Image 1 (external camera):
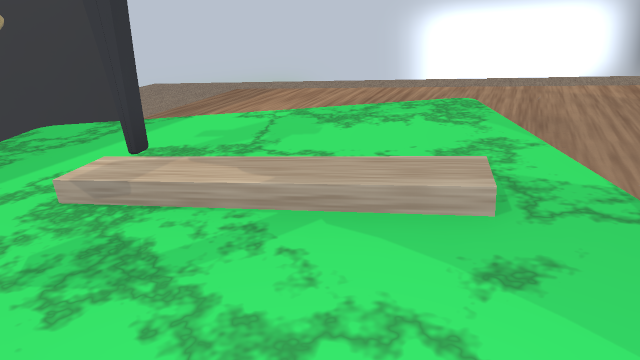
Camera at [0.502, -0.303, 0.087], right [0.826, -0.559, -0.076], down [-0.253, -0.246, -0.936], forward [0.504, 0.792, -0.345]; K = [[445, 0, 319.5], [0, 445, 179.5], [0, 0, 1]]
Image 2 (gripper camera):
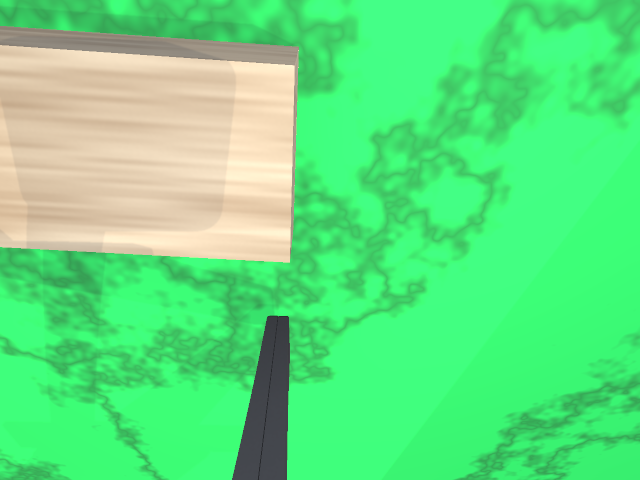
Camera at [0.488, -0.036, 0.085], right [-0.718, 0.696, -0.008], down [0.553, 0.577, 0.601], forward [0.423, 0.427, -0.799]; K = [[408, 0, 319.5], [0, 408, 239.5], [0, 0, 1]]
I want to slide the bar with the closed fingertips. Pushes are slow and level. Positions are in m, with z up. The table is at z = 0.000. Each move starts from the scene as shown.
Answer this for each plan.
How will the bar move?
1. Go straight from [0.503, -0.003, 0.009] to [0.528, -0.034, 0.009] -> It slides along with almost no turn.
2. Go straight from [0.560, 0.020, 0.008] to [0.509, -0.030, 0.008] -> It slides, and turns counterclockwise by about 15° (seen from above).
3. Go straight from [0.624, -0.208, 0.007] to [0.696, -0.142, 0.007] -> It slides, and turns counterclockwise by about 25° (seen from above).
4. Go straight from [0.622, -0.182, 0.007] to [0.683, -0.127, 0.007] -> It slides, and turns counterclockwise by about 30° (seen from above).
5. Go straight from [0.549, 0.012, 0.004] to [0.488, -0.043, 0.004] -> It slides, and turns counterclockwise by about 25° (seen from above).
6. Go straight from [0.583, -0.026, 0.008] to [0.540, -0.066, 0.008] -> It slides, and turns counterclockwise by about 20° (seen from above).
